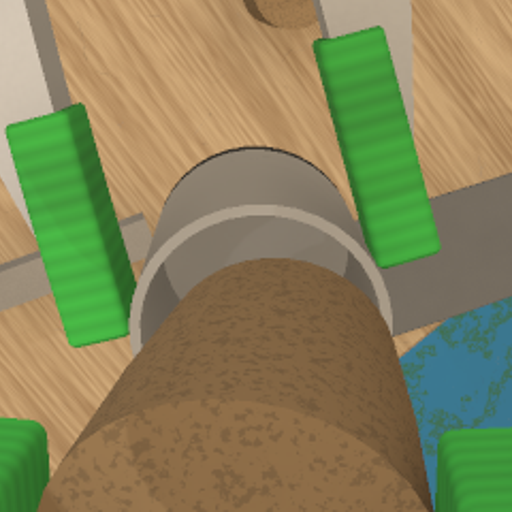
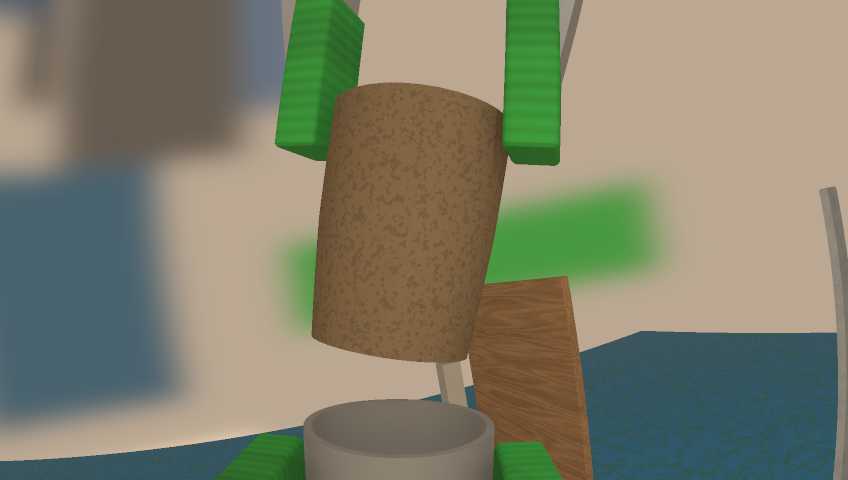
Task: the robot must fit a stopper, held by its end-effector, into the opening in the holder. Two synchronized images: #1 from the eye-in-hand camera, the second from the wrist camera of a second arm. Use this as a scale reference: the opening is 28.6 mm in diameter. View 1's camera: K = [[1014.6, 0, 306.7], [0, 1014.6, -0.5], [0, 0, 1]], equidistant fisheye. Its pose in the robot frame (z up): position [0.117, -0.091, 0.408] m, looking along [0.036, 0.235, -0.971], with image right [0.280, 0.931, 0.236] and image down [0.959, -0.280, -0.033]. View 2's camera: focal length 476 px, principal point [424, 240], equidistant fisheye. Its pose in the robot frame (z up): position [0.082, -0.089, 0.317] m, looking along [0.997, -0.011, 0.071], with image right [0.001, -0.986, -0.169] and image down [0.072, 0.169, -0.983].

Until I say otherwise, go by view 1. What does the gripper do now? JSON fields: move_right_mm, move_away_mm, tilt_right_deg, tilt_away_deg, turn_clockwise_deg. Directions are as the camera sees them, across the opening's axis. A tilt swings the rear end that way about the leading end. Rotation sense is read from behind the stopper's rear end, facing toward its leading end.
{"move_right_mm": -1.5, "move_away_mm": 0.4, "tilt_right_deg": 7, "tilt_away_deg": -3, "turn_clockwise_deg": 0}
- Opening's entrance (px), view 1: [261, 331]
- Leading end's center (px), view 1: [278, 368]
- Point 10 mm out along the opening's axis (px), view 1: [263, 362]
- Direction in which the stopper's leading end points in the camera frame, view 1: [0.06, -0.07, 1.00]
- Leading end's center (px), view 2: [389, 345]
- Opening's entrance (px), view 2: [398, 423]
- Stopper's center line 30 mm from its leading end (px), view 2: [416, 162]
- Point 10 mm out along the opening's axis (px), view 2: [398, 364]
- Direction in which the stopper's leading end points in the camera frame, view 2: [-0.14, 0.99, -0.09]
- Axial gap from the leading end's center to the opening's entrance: 13 mm
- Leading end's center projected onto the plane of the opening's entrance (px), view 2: [389, 423]
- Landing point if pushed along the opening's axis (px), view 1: [273, 327]
